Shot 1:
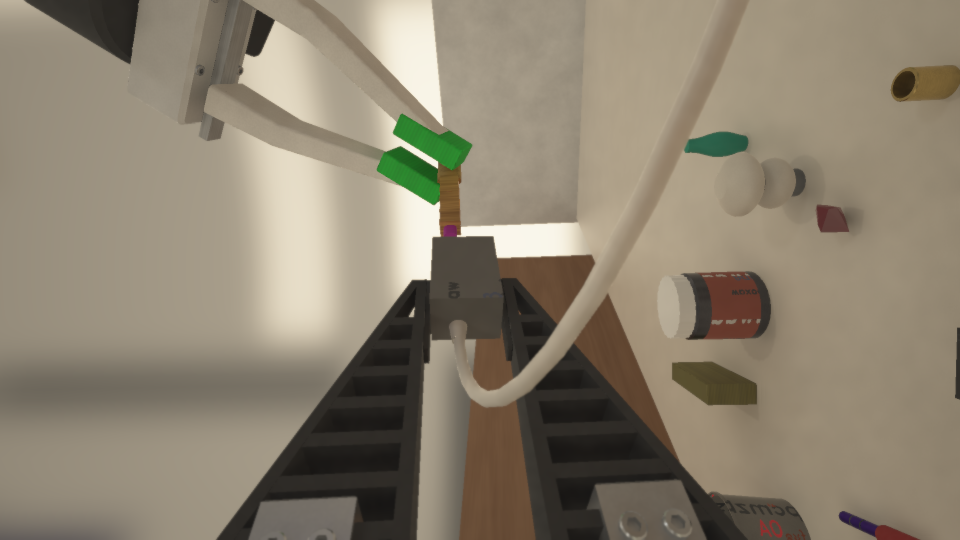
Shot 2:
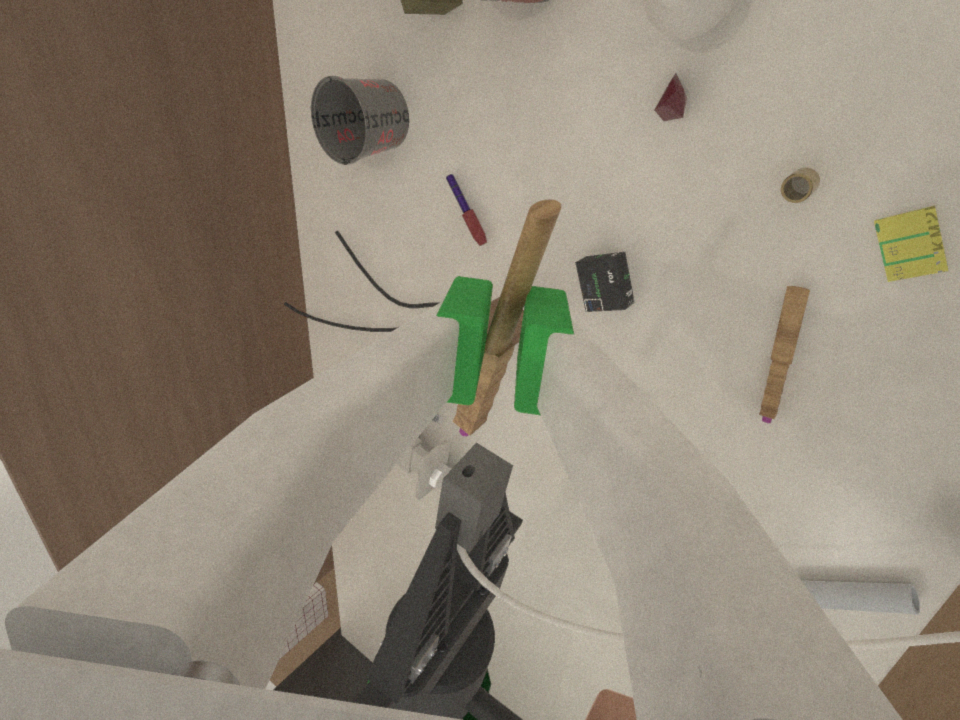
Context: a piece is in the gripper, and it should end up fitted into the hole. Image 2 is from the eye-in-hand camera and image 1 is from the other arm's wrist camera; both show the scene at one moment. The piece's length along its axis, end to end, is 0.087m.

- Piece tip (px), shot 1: [450, 236]
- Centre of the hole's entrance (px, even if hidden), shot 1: [456, 261]
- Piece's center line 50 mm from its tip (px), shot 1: [449, 173]
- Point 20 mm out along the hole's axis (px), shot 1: [455, 232]
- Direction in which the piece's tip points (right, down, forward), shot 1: [0.06, 0.67, -0.74]
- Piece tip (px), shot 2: [466, 430]
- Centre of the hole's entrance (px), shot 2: [468, 471]
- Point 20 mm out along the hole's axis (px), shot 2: [476, 436]
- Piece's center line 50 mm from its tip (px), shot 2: [504, 324]
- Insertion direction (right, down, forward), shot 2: [-0.14, 0.73, 0.67]
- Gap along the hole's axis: 22.1 mm
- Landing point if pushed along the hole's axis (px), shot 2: [458, 470]
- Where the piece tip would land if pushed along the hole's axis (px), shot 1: [450, 268]
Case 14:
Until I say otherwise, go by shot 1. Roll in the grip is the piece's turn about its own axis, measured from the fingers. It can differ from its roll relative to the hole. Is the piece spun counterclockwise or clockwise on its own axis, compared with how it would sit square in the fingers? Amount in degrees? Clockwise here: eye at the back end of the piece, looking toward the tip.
Clockwise, 31.2 degrees
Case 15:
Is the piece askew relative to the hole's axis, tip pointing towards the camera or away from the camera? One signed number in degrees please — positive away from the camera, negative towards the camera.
6.2
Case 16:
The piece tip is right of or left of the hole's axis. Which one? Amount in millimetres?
Left, 2.0 mm
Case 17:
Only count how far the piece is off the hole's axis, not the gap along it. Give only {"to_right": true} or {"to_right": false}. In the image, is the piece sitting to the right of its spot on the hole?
{"to_right": false}
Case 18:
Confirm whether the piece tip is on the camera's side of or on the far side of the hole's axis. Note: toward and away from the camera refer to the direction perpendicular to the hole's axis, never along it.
Far side
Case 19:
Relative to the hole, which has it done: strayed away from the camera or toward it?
away
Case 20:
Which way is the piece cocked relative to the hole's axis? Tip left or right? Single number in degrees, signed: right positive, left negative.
-0.1
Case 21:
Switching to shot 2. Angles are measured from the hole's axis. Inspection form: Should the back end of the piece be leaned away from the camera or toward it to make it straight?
The back end should be leaned 2.6° away from the camera.
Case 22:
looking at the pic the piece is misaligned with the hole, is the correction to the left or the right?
to the right
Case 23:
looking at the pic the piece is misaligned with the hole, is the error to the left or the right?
to the left
